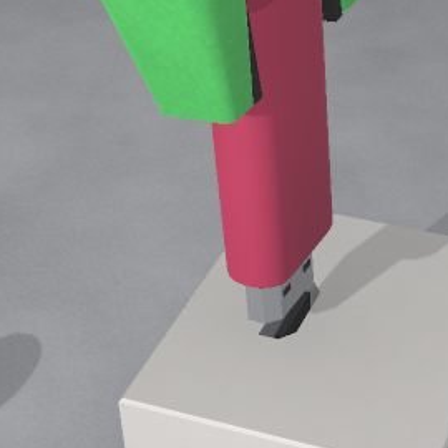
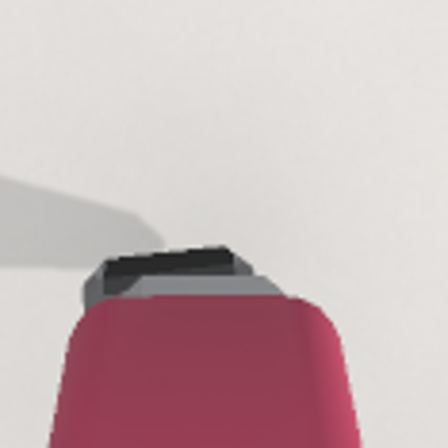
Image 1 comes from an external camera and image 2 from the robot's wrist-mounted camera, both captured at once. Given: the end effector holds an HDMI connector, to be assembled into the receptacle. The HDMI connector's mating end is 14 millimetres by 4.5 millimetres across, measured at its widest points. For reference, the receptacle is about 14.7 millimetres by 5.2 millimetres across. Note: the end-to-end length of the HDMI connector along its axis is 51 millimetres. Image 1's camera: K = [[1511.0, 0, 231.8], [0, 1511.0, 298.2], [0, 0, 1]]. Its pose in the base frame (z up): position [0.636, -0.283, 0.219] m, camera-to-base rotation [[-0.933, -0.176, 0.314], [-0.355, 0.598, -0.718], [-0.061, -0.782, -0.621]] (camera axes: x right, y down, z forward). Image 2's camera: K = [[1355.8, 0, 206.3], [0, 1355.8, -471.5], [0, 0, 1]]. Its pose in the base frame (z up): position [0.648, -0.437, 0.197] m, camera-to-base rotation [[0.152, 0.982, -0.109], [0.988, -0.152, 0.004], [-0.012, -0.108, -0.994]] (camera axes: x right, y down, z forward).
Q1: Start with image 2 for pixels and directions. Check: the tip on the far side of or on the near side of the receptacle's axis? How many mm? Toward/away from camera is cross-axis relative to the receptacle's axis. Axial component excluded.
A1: 0.8 mm to the near side
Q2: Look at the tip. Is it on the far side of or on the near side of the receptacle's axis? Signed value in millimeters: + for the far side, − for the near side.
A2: -0.8
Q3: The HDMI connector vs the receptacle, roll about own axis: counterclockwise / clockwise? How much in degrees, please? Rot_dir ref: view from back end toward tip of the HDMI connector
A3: 6 degrees clockwise
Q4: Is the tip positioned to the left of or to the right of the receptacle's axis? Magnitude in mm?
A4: 3.1 mm right
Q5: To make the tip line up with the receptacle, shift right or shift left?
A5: left
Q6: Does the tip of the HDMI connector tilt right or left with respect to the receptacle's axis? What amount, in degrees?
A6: 1 degree left
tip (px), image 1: x=284, y=296
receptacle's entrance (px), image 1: x=292, y=308
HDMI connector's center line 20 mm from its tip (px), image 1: x=276, y=184
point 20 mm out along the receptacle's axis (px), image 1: x=287, y=199
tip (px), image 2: x=204, y=302
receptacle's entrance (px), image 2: x=168, y=284
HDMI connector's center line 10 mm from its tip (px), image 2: x=204, y=367
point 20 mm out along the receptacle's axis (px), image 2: x=156, y=411
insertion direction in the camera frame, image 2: [0.01, 0.11, 0.99]
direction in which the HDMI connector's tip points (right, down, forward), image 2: [-0.01, 0.09, 1.00]
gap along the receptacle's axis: 4.7 mm
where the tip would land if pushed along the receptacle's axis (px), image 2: x=204, y=277
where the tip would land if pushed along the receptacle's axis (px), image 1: x=286, y=321
